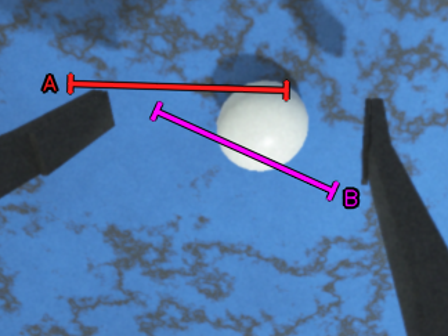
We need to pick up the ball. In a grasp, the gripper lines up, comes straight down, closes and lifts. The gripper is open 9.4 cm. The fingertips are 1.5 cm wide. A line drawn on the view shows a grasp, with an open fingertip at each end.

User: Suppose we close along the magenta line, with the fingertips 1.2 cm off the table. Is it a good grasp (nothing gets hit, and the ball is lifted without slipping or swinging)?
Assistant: No.
